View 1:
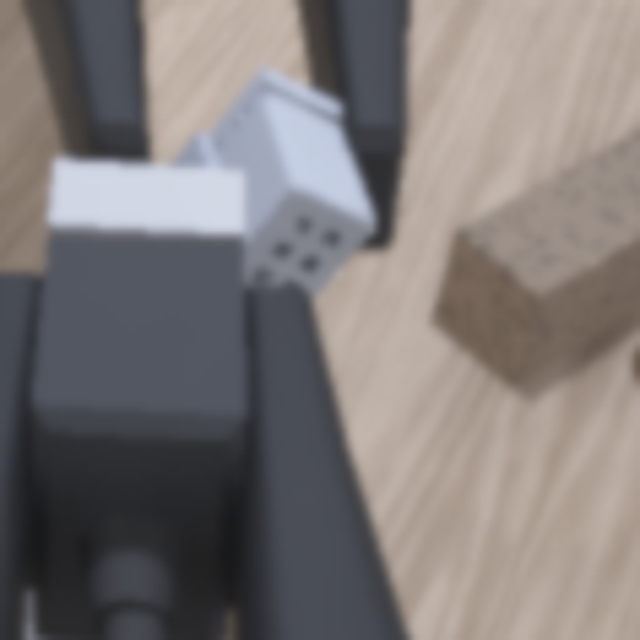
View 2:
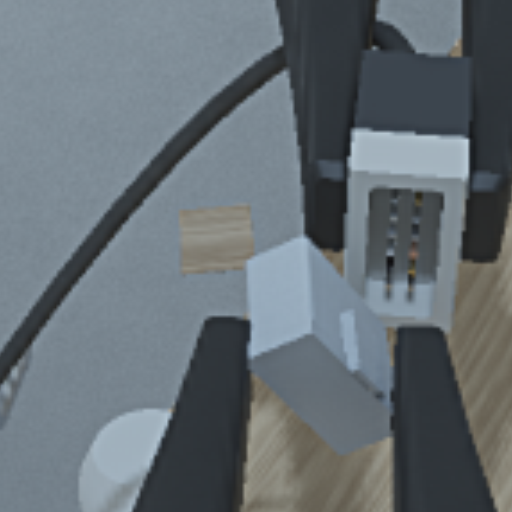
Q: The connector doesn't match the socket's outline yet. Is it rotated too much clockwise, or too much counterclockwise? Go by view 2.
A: It's rotated too much counterclockwise.
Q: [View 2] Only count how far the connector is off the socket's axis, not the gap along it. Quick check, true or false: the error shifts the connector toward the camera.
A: False
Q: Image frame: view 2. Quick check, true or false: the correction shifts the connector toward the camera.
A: True
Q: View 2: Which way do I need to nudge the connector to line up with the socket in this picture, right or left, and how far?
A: Right, 8.6 mm
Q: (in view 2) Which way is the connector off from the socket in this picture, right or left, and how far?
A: Left, 8.6 mm
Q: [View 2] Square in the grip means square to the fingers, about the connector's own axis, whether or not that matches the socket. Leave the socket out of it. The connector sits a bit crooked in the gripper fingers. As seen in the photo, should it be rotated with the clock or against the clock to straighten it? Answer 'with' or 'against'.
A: with
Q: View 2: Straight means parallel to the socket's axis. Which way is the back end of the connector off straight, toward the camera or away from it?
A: Away from the camera, by 5°.
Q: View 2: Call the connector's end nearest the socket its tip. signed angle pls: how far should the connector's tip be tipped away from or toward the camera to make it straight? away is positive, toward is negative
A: +5°
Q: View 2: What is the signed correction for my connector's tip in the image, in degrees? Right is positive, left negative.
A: 10°
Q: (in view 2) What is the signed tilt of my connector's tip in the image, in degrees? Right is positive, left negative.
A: -10°
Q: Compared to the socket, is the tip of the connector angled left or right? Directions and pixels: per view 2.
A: Left.
